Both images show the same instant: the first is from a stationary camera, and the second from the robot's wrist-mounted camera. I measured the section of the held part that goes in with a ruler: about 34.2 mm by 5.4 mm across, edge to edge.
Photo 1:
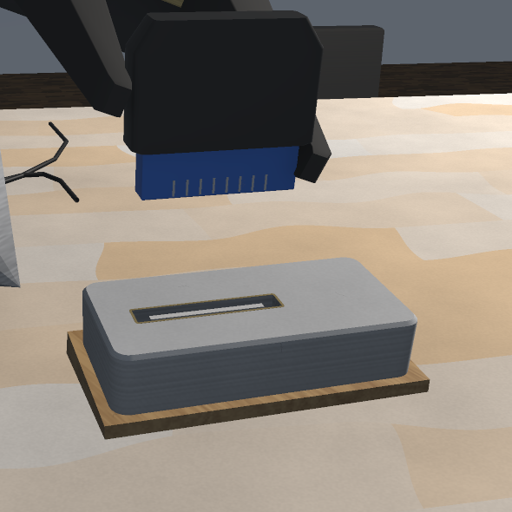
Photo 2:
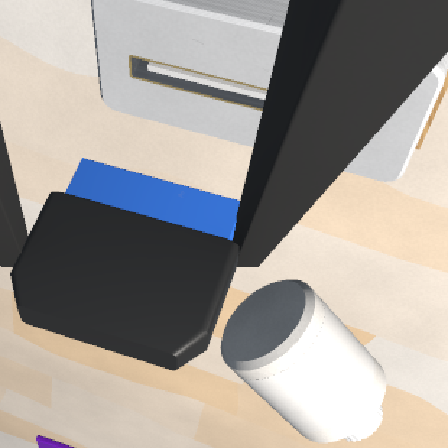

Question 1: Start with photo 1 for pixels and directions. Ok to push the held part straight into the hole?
Yes. It's lined up and straight, so slide it straight in.
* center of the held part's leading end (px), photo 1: [215, 190]
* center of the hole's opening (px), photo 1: [207, 308]
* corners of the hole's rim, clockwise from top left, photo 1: [131, 310], [272, 294], [282, 305], [137, 322]
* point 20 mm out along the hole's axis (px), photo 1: [212, 228]
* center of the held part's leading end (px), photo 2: [161, 186]
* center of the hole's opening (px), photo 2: [205, 85]
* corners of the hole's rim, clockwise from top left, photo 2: [130, 56], [283, 95], [280, 113], [131, 75]
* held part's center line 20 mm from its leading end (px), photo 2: [127, 266]
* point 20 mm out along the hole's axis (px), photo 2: [175, 154]
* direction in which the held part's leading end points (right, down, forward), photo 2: [0.35, -0.85, 0.39]
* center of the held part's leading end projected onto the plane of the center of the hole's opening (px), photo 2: [205, 85]
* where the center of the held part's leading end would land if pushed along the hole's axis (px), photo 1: [207, 308]
